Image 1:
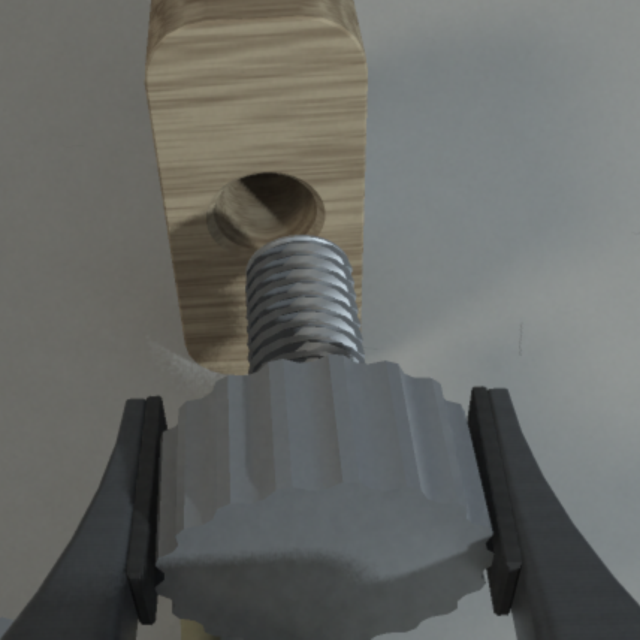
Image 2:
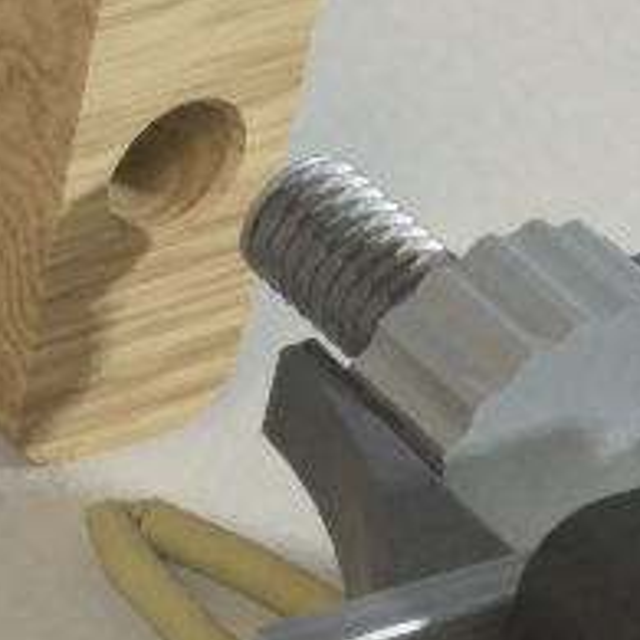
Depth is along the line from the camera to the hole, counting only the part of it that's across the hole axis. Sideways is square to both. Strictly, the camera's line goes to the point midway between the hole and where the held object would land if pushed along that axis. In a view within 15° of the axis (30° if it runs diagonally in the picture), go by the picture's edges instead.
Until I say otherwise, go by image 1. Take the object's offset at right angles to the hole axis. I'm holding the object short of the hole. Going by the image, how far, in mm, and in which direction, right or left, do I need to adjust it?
4.3 mm, left
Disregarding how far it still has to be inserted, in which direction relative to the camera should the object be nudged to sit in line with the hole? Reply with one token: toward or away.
away
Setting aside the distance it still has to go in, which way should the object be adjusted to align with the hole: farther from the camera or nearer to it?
Farther
